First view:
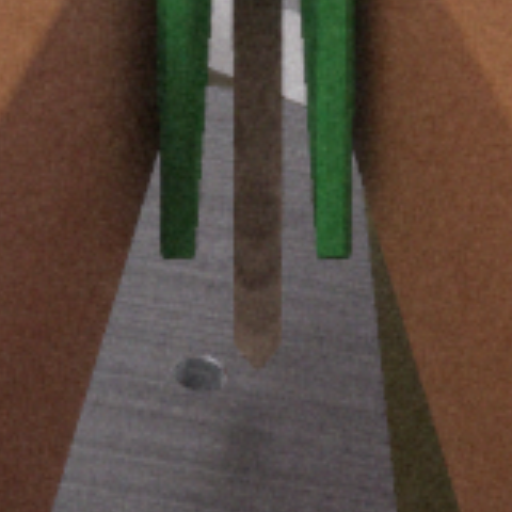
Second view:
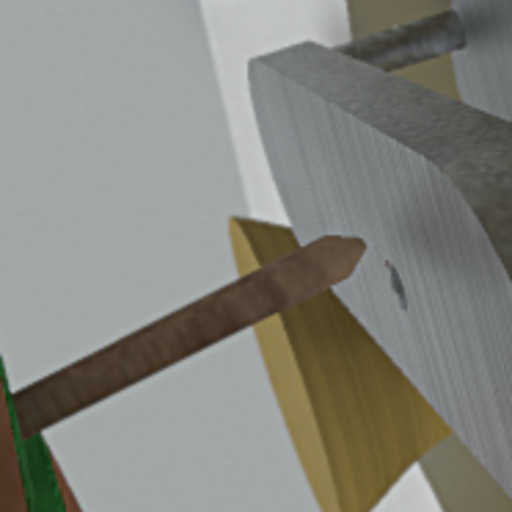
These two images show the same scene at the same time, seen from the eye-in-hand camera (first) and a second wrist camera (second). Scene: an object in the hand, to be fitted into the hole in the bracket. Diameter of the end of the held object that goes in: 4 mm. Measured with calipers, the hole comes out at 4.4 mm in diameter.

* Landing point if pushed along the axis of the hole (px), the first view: (254, 385)
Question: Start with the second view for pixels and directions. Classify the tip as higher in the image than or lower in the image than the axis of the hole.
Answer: Higher
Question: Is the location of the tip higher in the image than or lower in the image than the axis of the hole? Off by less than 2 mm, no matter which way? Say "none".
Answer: Higher
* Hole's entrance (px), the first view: (200, 372)
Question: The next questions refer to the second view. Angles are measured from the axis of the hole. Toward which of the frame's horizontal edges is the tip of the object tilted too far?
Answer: Toward the top edge
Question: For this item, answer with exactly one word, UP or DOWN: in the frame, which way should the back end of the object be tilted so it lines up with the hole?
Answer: UP
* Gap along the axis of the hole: 1.8 mm
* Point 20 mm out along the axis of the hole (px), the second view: (170, 351)
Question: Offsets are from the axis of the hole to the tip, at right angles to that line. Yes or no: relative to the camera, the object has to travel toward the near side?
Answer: No
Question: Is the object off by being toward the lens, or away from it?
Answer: Toward the lens, 1.9 mm.
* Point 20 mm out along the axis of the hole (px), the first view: (237, 141)
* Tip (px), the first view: (257, 364)
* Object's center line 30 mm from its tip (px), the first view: (257, 25)
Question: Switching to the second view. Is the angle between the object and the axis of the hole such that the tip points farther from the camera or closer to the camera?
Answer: Farther
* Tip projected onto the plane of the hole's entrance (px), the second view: (384, 236)
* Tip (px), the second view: (363, 242)
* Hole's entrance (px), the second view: (396, 285)
